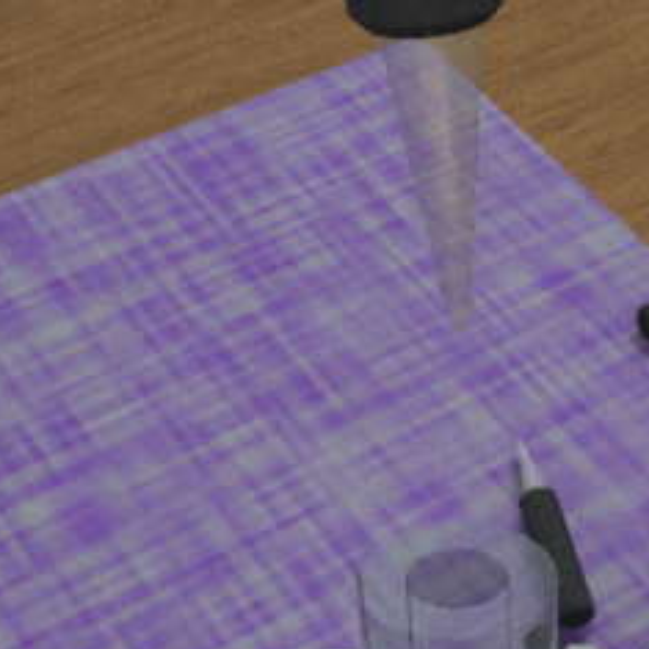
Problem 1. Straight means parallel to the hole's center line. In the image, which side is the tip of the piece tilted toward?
Right
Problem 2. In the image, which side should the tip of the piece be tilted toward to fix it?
Left
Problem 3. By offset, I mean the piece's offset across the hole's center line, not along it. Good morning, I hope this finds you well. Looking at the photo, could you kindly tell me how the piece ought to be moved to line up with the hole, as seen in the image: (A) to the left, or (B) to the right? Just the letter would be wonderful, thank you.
A
